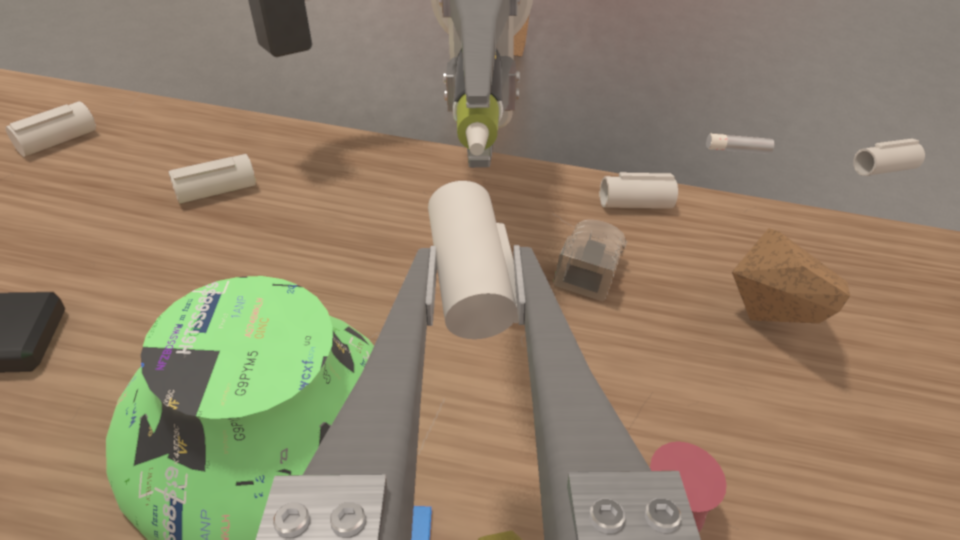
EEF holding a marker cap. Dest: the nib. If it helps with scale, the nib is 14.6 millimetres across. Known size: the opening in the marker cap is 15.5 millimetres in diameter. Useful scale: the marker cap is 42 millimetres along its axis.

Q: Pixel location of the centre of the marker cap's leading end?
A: [459, 204]

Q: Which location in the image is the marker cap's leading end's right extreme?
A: [490, 202]

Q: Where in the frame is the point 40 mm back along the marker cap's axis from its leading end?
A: [480, 310]

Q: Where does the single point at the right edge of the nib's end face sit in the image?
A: [483, 149]

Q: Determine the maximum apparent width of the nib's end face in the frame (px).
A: 14 px

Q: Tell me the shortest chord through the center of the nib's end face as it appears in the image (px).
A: 12 px

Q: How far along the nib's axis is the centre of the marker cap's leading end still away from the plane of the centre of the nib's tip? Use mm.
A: 20.5 mm

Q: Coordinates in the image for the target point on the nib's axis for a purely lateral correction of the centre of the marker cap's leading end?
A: [476, 184]

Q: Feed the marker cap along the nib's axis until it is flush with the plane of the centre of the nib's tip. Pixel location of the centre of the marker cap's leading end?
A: [461, 168]

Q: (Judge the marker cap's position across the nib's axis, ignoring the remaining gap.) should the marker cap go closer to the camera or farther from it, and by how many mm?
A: closer to the camera, 7.3 mm

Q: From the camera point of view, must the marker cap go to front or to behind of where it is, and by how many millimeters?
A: To front, 7.3 mm

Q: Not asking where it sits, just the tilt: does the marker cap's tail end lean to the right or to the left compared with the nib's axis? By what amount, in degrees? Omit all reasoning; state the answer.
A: Right, 9.6°

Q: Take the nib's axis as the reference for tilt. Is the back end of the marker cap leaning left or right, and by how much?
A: Right, 9.6°

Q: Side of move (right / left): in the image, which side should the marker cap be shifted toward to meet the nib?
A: Right

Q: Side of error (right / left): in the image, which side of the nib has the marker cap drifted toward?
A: Left

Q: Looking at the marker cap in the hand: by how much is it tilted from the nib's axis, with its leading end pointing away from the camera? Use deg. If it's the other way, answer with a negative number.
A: -8.3

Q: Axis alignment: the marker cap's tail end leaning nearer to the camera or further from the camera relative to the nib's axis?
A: Further
